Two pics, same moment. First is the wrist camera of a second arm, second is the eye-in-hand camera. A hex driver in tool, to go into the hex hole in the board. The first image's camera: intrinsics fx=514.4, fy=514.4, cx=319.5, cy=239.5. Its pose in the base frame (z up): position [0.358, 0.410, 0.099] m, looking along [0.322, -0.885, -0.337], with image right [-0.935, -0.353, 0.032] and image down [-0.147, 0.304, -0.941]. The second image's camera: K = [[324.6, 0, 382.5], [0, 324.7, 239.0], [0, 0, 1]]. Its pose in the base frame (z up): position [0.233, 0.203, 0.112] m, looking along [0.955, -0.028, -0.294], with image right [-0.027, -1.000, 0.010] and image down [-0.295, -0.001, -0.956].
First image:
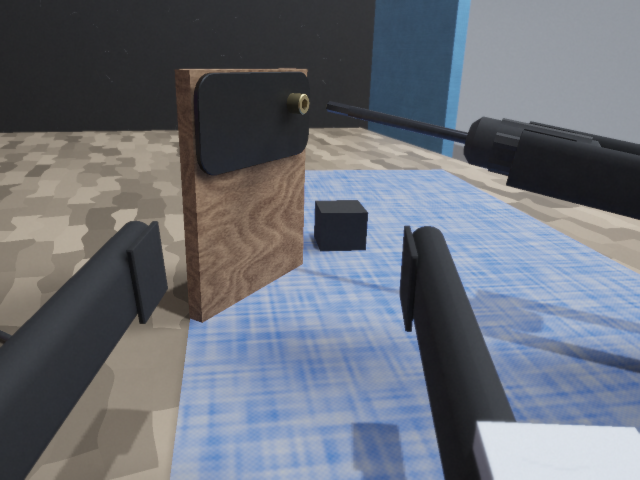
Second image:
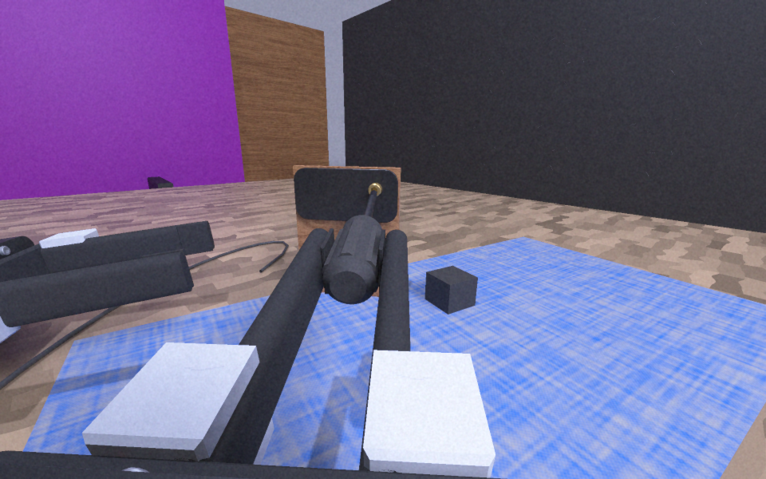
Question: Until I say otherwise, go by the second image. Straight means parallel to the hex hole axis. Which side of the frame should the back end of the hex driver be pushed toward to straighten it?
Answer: Left
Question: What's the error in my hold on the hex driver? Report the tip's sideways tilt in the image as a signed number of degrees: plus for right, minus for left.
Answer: -5°
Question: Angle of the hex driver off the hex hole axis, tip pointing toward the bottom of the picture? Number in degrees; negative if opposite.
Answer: -8
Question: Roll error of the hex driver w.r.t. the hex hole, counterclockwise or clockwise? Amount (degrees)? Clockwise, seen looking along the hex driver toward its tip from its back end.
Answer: Can't tell exactly from this view: somewhere between 8° clockwise and 27° counterclockwise. A closer look or another angle would help.
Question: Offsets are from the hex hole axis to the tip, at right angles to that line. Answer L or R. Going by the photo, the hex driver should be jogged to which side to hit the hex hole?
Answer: L
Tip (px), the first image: (328, 106)
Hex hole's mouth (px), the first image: (304, 104)
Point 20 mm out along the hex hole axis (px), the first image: (346, 107)
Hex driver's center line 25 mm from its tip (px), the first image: (384, 119)
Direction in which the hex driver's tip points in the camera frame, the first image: [-0.89, -0.30, 0.34]
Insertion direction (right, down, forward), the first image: [-0.86, -0.20, 0.47]
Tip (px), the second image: (373, 193)
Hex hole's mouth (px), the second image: (374, 190)
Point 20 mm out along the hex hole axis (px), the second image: (368, 195)
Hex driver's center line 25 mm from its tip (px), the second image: (370, 206)
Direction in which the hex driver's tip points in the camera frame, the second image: [0.06, -0.42, 0.91]
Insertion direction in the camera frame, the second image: [0.15, -0.29, 0.95]
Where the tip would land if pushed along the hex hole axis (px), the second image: (376, 190)
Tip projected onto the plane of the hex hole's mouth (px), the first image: (306, 104)
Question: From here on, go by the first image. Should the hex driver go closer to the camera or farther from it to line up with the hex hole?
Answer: Closer
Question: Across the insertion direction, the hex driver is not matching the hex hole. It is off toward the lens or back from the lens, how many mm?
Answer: Back from the lens, 1.6 mm.
